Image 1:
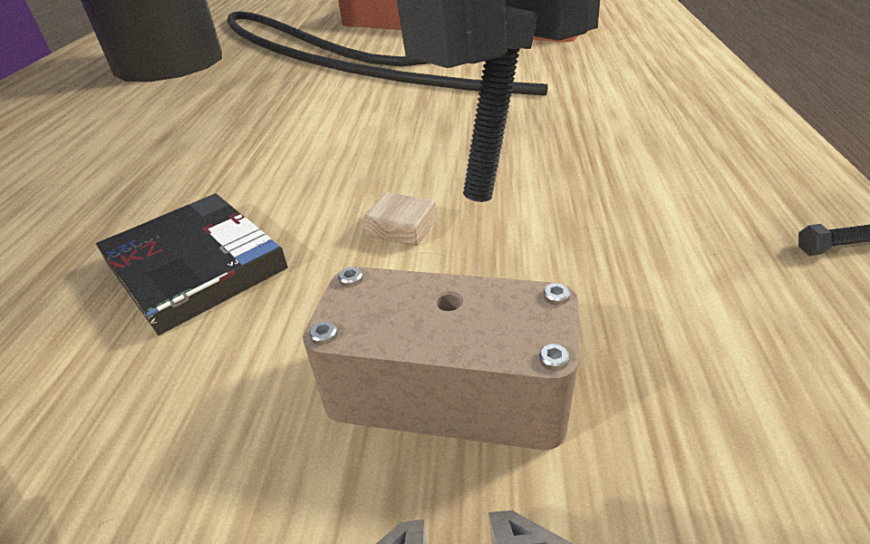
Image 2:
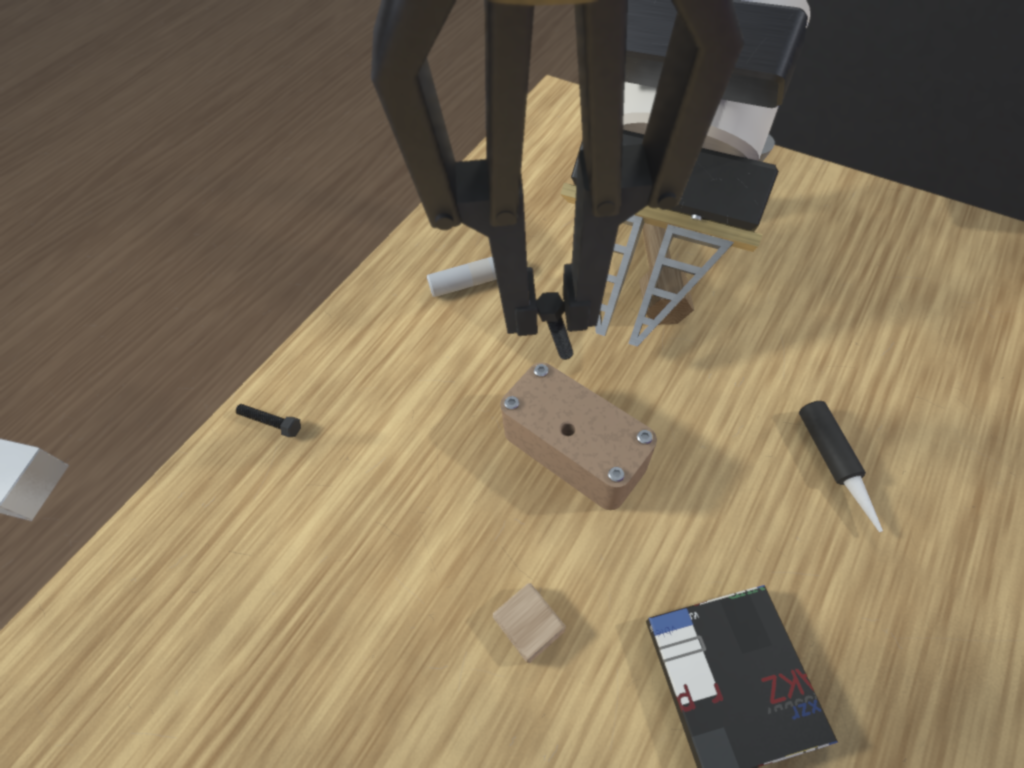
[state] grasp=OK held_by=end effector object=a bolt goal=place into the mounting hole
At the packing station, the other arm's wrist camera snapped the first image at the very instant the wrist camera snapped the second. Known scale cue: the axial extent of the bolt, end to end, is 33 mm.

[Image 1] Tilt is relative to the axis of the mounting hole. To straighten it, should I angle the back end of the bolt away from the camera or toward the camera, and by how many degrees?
Toward the camera, 7 degrees

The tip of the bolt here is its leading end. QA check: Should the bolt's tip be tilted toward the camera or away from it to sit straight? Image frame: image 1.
The tip should be tilted 7° away from the camera.

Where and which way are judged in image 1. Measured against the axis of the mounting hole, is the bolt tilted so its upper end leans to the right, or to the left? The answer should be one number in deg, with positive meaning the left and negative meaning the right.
-10

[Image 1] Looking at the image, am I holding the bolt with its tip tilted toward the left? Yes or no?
Yes

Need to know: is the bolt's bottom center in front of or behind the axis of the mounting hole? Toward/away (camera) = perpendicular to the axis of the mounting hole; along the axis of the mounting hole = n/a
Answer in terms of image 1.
in front

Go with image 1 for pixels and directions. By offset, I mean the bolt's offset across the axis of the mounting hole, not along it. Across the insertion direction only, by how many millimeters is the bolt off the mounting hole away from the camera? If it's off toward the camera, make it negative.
-11.2 mm

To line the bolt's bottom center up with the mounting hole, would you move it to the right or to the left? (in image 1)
left
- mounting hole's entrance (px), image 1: (448,300)
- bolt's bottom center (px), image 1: (477,195)
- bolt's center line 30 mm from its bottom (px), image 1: (505,32)
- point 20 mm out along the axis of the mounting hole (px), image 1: (444,238)
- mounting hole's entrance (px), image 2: (568,429)
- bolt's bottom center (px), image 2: (566,353)
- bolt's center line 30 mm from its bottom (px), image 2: (550,307)
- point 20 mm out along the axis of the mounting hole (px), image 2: (569,406)
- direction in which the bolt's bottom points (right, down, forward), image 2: [0.26, 0.49, 0.83]
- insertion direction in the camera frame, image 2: [0.05, 0.52, 0.85]
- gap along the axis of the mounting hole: 38.1 mm
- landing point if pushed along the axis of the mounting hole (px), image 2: (564,402)
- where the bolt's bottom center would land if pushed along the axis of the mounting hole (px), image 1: (479,331)

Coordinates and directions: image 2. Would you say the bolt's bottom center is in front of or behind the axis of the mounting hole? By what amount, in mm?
behind, 13.2 mm

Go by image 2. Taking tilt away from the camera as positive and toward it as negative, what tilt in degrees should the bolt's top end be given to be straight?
+2°

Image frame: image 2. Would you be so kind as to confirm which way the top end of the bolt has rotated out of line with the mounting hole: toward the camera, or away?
Toward

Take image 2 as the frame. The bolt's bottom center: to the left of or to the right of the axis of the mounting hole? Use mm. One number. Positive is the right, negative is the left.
-2.3

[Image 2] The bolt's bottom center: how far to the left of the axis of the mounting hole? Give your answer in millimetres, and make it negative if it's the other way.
2.3
